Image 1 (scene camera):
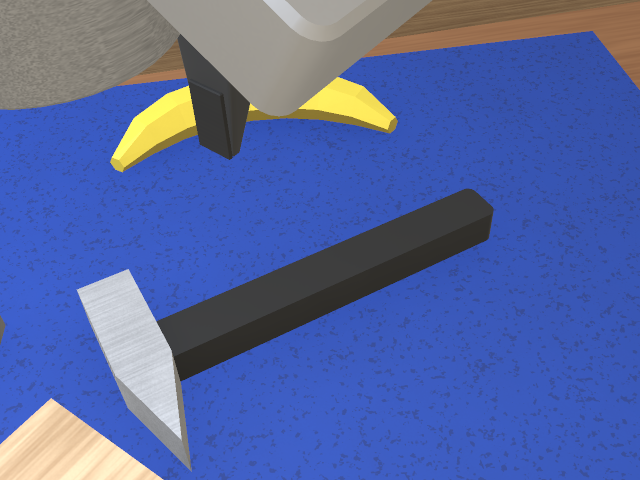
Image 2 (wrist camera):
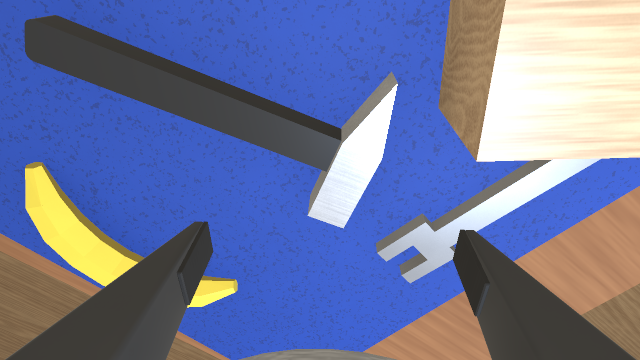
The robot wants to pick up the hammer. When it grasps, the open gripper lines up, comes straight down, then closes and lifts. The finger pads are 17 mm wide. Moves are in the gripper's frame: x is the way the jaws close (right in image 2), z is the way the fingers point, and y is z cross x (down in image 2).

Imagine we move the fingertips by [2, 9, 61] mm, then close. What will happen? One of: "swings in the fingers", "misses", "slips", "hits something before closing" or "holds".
holds

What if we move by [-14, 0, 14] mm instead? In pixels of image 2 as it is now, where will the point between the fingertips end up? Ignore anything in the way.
[302, 220]

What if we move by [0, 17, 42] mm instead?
[332, 214]
